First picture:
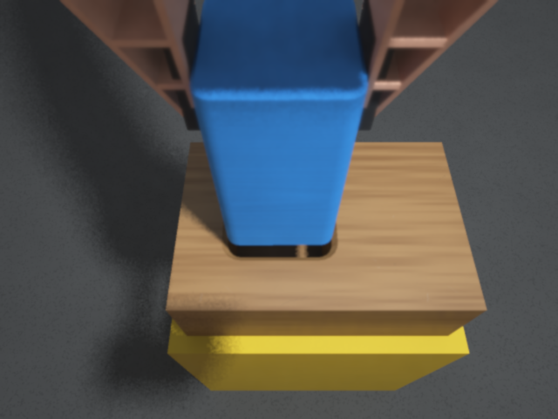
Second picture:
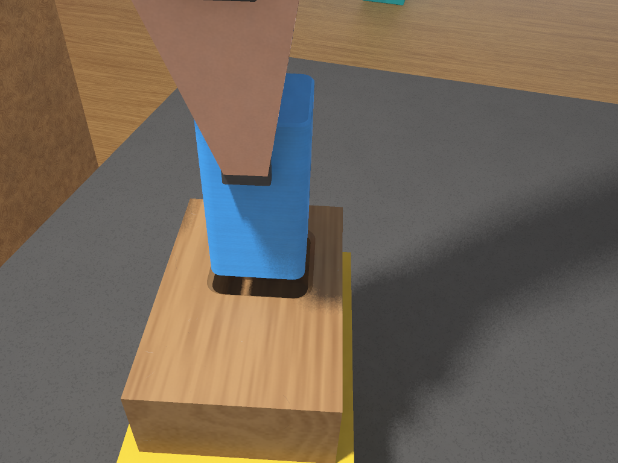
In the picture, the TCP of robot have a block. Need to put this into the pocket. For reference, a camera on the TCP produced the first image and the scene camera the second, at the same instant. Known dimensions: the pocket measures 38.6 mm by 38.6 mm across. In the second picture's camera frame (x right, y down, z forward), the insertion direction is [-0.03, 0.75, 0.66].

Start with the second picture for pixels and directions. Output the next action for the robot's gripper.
It's lined up and straight, so push it straight in.
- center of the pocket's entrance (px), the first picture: (279, 209)
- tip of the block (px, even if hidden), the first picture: (279, 201)
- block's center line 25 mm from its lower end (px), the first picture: (279, 159)
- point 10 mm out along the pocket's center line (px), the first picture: (279, 195)
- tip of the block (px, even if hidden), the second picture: (262, 247)
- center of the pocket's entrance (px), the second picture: (263, 258)
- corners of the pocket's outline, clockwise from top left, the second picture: (225, 226), (311, 231), (307, 295), (209, 290)
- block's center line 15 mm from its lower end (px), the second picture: (261, 219)
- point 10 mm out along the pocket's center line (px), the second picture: (263, 241)
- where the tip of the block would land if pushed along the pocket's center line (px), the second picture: (262, 258)
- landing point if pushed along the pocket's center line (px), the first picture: (279, 210)
